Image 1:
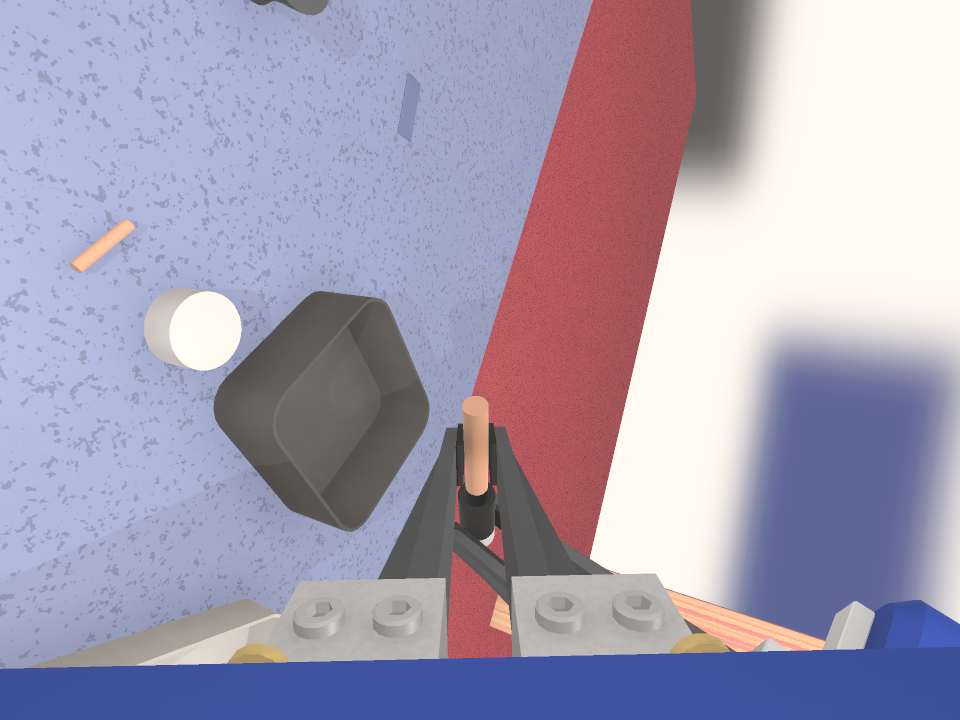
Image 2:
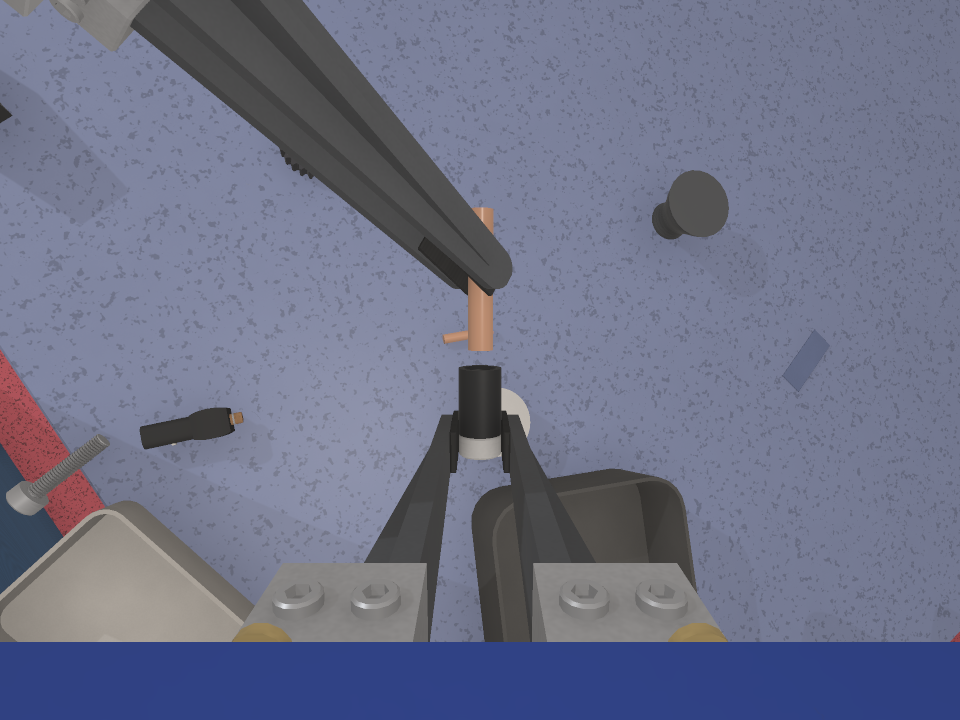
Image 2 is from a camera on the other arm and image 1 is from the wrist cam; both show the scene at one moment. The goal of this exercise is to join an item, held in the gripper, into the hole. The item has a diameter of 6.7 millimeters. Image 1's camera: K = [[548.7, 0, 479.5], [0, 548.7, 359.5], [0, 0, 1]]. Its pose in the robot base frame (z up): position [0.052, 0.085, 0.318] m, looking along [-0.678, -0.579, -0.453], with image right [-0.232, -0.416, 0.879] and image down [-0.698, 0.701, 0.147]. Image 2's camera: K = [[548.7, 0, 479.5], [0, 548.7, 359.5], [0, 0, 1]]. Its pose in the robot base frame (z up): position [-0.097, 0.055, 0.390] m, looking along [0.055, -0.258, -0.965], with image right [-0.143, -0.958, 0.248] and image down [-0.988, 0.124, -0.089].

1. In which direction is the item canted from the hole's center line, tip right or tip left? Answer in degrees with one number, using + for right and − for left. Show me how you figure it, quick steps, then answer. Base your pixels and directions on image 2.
Tip at (480, 349)
30 mm back along its center line: (480, 236)
If it were straight, that would be at (480, 236)
The difference has a component of 0.0 px right
At about 3.82 px/mm, that's 0.0 / 3.82 = 0.0 mm
Its tail end leans asin(0.0 / 30) = 0° that way
Answer: 0
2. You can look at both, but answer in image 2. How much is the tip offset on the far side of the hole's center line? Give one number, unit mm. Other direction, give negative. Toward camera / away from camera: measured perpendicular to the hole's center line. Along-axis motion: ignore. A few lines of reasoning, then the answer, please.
Image 2: tip at (480, 349), hole at (480, 367)
Image 1: tip at (476, 485), hole at (476, 494)
Let g be the gap along the axis, d the offset away from image 2's camera, and s the offset to the right in image 2
s ≈ 0.1 mm
In image 2 it looks 4.8 mm out along the axis: 0.99 g + 0.14 d = 4.8
In image 1 it looks 0.1 mm across the axis (right is positive): -0.75 d + 0.67 s = 0.1
Solving: g = 4.9 mm, d = 0.0 mm
Answer: 0.0
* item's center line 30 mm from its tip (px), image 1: (475, 422)
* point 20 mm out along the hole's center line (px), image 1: (475, 456)
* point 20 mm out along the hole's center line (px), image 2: (480, 293)
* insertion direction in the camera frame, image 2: [0.00, 0.99, 0.12]
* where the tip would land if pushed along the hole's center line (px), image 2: (480, 367)
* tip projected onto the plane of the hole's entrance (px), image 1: (477, 494)
